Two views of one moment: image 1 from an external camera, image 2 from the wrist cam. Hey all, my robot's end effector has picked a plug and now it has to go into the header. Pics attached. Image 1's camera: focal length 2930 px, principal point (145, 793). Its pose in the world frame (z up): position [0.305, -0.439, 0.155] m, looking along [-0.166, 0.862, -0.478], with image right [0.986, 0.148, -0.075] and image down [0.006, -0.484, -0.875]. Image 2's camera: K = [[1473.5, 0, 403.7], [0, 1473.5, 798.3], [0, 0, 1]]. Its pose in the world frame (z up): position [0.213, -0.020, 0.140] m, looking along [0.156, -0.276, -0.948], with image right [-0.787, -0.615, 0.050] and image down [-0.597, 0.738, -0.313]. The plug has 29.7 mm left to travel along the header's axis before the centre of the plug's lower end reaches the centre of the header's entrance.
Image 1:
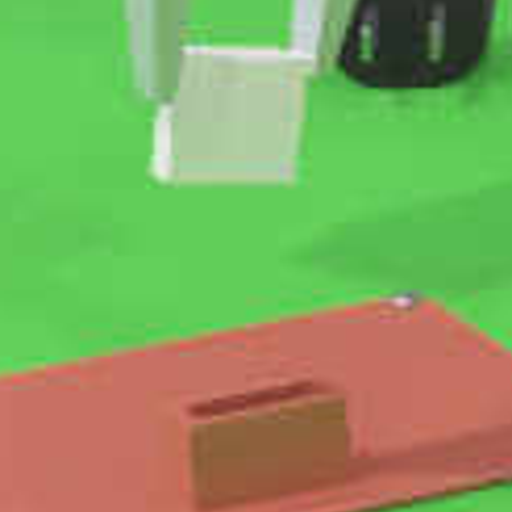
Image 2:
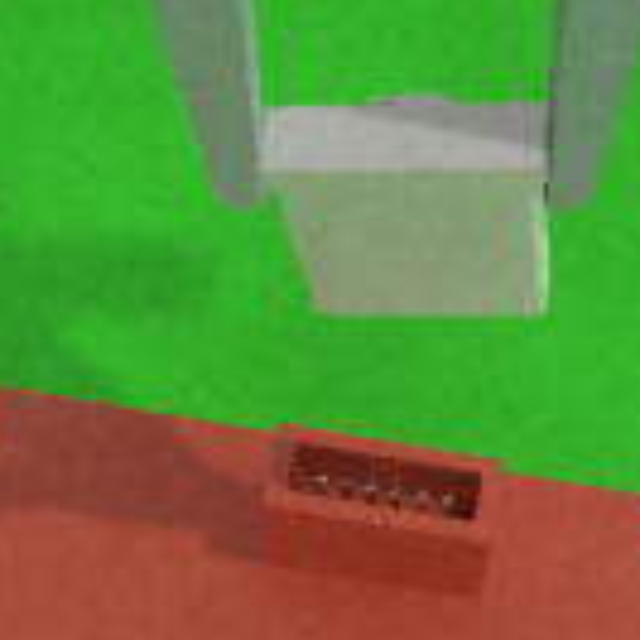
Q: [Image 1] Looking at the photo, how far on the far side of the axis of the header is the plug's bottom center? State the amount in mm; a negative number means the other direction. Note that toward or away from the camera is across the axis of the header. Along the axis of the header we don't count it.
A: -0.9
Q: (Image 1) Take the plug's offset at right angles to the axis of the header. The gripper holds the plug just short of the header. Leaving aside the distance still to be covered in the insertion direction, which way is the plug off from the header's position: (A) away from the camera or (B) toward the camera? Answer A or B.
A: B
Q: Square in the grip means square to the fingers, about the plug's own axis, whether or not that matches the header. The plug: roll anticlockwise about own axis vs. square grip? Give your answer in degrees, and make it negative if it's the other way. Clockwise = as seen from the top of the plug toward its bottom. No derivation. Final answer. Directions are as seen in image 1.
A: -7
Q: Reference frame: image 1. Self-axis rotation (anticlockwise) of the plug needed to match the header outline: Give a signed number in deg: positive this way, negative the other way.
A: -3
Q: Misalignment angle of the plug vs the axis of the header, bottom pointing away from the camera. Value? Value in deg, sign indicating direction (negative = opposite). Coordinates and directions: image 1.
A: -5
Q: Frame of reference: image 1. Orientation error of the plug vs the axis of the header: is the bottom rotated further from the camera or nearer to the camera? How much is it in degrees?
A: Nearer, 5 deg
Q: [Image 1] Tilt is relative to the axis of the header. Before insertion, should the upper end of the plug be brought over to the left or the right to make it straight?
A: left
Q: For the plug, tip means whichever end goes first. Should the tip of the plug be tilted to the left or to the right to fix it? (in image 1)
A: The tip should be tilted to the right.
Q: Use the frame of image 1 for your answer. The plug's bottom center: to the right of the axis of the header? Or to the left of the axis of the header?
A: Left
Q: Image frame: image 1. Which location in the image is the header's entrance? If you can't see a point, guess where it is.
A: (255, 399)
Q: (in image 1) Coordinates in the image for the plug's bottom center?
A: (222, 180)
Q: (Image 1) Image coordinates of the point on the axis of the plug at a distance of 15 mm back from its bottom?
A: (236, 59)
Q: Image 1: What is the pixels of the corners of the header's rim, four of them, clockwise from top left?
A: (182, 406), (311, 379), (328, 392), (197, 419)
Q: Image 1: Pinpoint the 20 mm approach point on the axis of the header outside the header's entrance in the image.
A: (246, 251)
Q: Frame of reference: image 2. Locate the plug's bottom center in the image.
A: (431, 289)
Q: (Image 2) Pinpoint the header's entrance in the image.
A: (384, 481)
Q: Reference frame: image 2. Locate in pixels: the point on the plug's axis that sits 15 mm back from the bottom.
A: (403, 146)
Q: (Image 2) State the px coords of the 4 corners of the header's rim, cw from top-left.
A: (295, 441), (483, 473), (475, 522), (285, 490)
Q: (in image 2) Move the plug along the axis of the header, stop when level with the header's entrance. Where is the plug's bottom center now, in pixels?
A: (411, 486)
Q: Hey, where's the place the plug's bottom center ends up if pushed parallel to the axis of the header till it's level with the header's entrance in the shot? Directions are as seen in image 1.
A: (237, 402)
